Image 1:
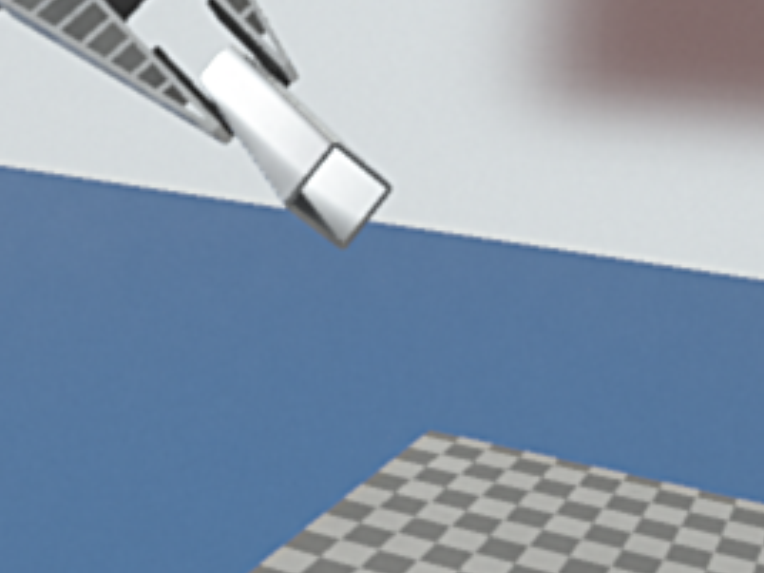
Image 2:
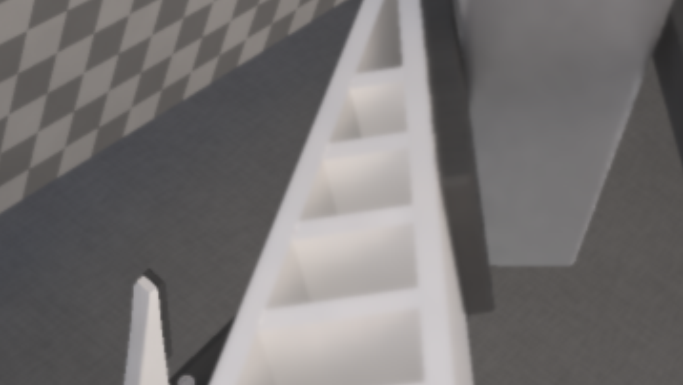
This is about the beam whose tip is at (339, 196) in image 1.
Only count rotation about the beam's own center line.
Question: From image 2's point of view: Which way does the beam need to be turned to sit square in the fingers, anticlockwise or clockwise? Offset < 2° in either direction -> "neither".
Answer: anticlockwise
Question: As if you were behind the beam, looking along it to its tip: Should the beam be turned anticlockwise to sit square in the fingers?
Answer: yes
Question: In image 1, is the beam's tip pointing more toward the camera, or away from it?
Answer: toward
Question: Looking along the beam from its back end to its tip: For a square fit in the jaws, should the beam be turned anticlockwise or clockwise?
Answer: anticlockwise
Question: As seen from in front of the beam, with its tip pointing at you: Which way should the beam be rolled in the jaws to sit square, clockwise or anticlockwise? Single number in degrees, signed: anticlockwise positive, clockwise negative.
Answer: -9
